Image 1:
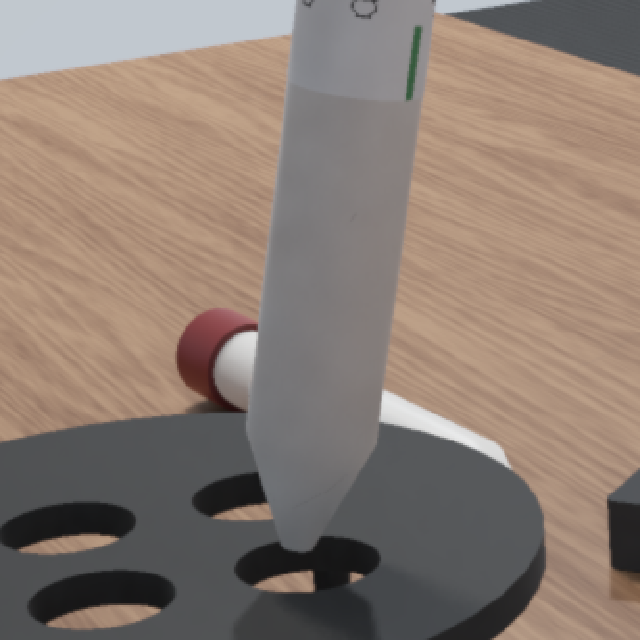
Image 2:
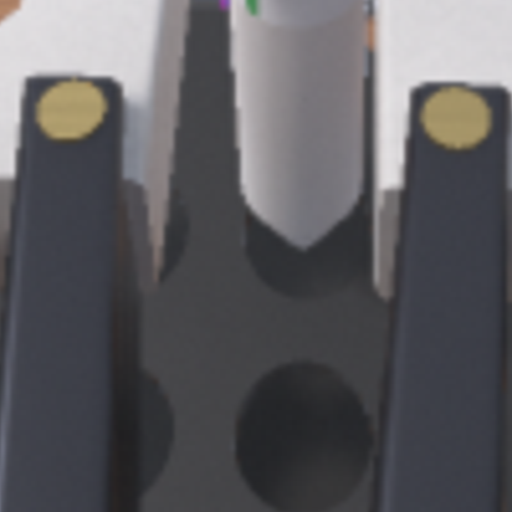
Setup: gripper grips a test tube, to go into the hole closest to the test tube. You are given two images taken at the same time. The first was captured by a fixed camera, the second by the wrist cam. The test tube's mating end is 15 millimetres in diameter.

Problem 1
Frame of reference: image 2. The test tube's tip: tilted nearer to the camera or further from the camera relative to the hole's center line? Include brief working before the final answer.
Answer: If it were straight, the test tube would be seen about 18° from end-on
It's seen about 30° from end-on
Its rear end leans 30 - 18 = 12° further from the camera, so its tip points nearer to the camera
Answer: Nearer
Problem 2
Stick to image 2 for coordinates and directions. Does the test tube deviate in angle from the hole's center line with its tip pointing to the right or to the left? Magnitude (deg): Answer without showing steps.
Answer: Left, 3°
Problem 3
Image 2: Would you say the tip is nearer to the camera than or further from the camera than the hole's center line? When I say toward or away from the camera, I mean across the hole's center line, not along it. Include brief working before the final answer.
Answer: Image 2: tip at (303, 234), hole at (308, 232)
Image 1: tip at (297, 546), hole at (307, 563)
Let g be the gap along the axis, d the offset away from image 2's camera, and s the offset to the right in image 2
s ≈ -0.7 mm
In image 2 it looks -0.1 mm out along the axis: 0.31 g + 0.95 d = -0.1
In image 1 it looks 2.1 mm out along the axis: 0.93 g + 0.13 d - 0.35 s = 2.1
Solving: g = 2.1 mm, d = -0.8 mm
Answer: Nearer
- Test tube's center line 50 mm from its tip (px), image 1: (350, 120)
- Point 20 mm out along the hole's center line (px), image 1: (293, 399)
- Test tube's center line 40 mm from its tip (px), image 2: (299, 46)
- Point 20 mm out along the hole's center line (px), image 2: (301, 176)
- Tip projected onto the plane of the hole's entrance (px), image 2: (303, 239)
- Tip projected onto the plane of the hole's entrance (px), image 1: (298, 563)
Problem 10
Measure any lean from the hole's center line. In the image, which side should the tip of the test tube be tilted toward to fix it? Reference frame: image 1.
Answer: Right
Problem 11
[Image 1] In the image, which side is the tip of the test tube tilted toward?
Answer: Left
